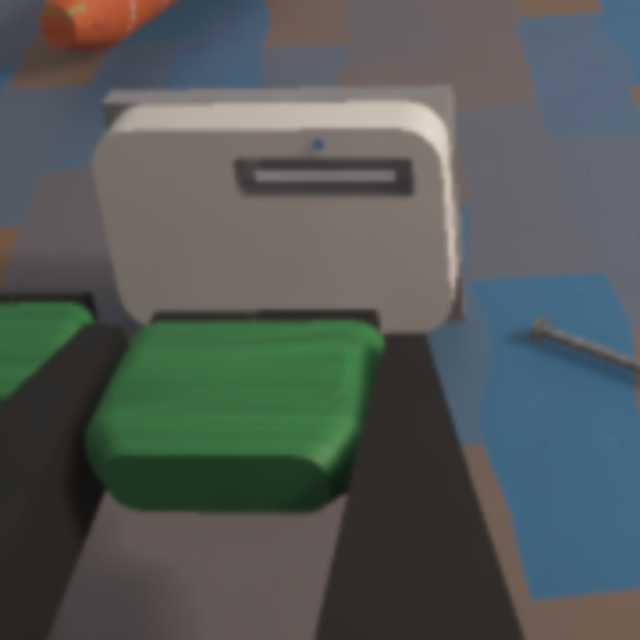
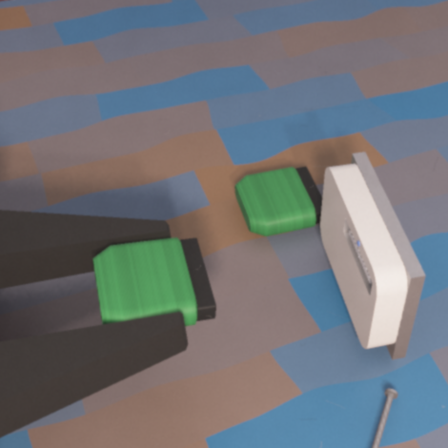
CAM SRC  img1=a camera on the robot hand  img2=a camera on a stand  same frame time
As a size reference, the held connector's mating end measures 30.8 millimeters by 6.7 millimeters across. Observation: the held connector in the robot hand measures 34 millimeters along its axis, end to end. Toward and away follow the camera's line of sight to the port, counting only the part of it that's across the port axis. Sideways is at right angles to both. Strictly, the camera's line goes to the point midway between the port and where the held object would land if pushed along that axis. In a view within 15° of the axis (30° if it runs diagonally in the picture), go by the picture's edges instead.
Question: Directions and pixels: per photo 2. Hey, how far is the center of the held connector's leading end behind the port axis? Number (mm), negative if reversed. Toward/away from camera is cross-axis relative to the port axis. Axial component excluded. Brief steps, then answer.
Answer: Photo 2: leading end at [205, 276], port at [357, 256]
Photo 1: leading end at [266, 331], port at [323, 177]
Let g be the gap along the axis, d the offset away from photo 2's camera, and s the offset downward in photo 2
s ≈ -1.6 mm
In photo 2 it looks 50.2 mm out along the axis: 0.96 g + 0.27 d = 50.2
In photo 1 it looks 21.8 mm out along the axis: 0.5 g + 0.83 d + 0.24 s = 21.8
Solving: g = 53.9 mm, d = -5.7 mm
Final answer: -5.7
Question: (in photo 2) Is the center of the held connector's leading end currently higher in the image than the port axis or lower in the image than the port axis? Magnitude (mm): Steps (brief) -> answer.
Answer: Leading end at [205, 276], port at [357, 256]
Gap along the axis ≈ 53.8 mm
Pushed straight in, it lands at [360, 250]
Its miss has a component of 4.5 px toward the top of the picture
Scale that way ≈ 2.86 px/mm
Offset = 4.5 / 2.86 = 1.6 mm
Final answer: Higher, 1.6 mm
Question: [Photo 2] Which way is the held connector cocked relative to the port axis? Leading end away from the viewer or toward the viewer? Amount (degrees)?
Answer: Away, 6°
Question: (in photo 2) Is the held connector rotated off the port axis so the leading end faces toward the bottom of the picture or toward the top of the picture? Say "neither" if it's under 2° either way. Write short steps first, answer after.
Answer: Leading end at [205, 276]
30 mm back along its center line: [112, 290]
If it were straight, that would be at [112, 292]
The difference has a component of 2.1 px toward the top of the picture
At about 3.15 px/mm, that's 2.1 / 3.15 = 0.7 mm
Its tail end leans asin(0.7 / 30) = 1° that way, so its leading end points toward the bottom of the picture
Final answer: neither
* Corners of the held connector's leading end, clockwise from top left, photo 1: [153, 310], [378, 307], [383, 351], [161, 353]
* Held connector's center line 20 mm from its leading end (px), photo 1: [238, 413]
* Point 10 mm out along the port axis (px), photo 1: [312, 206]
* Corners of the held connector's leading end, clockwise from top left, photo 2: [196, 236], [216, 306], [215, 319], [196, 250]
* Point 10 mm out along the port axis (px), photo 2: [330, 260]
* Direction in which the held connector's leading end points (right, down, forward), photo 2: [0.94, -0.11, 0.32]
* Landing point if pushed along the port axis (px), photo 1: [334, 149]
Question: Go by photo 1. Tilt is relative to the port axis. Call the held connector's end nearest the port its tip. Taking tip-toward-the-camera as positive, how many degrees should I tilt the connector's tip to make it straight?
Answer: 6 degrees
